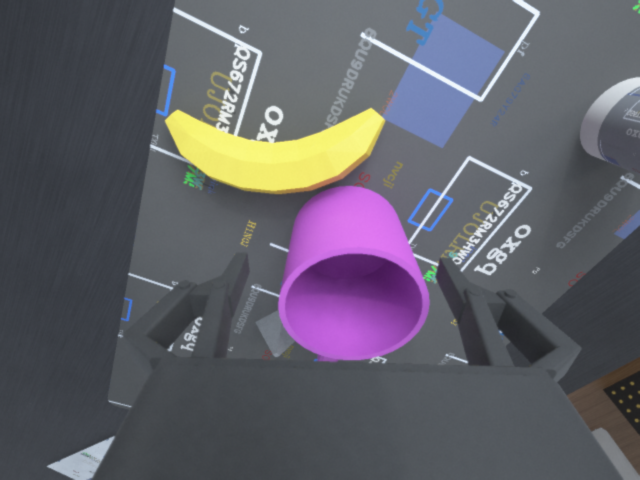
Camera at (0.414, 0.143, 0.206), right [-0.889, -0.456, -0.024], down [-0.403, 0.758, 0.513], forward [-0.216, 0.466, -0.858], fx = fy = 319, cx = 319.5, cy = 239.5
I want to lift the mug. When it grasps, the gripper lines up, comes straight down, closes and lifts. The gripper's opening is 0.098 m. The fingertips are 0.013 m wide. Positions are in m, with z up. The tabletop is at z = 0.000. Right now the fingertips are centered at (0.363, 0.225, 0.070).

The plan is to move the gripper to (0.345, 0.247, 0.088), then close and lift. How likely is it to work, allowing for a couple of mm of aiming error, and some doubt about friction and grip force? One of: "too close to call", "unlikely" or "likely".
unlikely

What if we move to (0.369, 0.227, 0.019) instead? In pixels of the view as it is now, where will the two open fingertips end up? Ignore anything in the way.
(255, 217) and (404, 221)

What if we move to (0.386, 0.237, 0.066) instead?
(201, 257) and (384, 262)

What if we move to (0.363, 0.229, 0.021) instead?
(262, 225) and (411, 228)

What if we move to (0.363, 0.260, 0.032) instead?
(242, 268) and (388, 272)
